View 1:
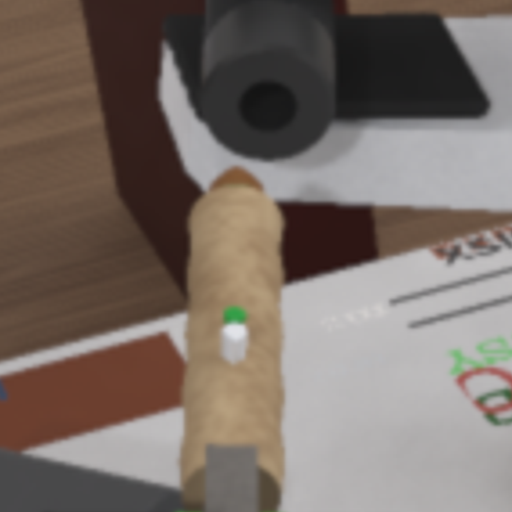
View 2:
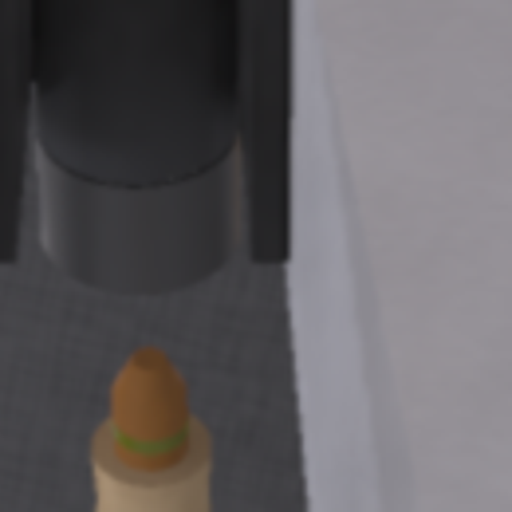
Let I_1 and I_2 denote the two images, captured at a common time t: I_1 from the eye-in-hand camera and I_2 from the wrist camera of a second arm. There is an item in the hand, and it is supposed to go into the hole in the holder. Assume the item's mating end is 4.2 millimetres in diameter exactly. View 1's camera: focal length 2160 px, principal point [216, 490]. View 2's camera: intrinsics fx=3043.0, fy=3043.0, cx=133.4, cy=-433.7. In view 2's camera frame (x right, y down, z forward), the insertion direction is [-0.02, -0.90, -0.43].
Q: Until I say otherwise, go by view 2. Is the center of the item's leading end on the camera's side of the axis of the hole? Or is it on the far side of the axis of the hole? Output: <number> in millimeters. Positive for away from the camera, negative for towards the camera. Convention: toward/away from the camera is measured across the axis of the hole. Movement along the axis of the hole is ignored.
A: 2.2
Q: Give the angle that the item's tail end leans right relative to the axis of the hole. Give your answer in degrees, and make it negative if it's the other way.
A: 0
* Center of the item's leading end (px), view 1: [236, 177]
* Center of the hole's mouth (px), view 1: [267, 106]
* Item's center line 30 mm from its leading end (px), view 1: [232, 439]
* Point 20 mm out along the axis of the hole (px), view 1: [265, 255]
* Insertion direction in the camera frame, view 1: [0.03, -0.66, 0.75]
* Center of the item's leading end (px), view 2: [148, 358]
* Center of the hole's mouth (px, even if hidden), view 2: [141, 236]
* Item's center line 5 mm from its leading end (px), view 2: [151, 430]
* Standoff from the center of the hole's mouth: 10.1 mm
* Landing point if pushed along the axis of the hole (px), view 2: [144, 209]
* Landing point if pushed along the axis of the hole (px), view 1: [239, 105]
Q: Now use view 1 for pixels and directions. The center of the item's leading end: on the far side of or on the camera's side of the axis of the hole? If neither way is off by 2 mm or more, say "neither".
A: neither
